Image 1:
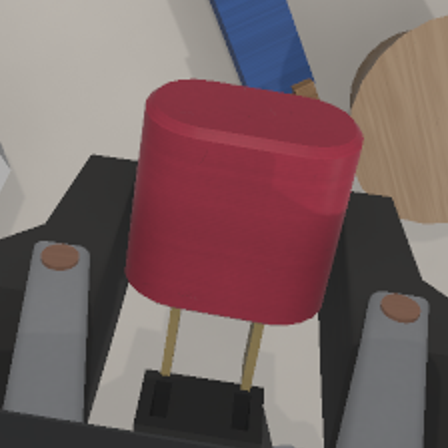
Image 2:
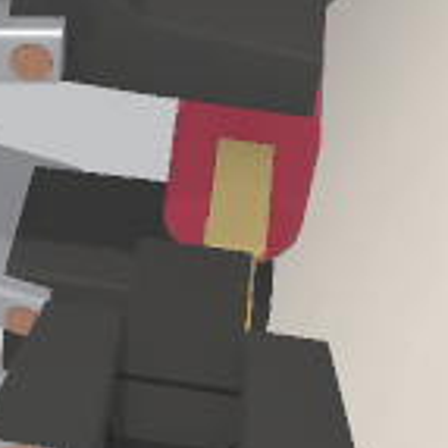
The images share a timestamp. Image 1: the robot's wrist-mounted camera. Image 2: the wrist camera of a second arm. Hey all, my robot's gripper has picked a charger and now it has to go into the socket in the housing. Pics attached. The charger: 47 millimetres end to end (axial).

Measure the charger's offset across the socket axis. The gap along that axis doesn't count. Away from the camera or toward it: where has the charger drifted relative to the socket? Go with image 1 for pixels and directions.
Away from it
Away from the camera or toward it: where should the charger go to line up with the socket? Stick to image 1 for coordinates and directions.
Toward it
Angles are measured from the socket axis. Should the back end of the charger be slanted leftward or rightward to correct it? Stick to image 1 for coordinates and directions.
It should be slanted leftward.
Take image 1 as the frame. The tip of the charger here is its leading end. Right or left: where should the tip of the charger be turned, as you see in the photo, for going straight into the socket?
right
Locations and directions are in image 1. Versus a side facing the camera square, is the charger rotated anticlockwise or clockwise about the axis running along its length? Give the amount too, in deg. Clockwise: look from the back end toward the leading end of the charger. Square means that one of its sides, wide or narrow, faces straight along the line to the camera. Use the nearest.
Anticlockwise, 2.2°
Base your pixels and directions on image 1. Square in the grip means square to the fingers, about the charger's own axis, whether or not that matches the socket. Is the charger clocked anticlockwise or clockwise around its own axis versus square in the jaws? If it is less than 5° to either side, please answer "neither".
neither
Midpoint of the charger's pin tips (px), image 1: (206, 370)
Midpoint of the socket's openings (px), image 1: (201, 405)
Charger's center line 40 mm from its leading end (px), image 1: (247, 156)
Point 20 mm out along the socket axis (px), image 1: (215, 305)
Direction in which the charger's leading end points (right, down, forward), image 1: [-0.13, 0.89, 0.43]
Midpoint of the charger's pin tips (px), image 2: (227, 292)
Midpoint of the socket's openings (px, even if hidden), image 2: (185, 309)
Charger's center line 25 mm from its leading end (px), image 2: (243, 142)
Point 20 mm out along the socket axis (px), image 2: (201, 187)
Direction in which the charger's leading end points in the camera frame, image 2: [-0.14, 0.67, -0.73]
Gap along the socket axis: 3.3 mm
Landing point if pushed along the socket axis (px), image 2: (225, 314)
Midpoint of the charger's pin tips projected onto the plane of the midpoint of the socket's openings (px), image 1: (204, 385)
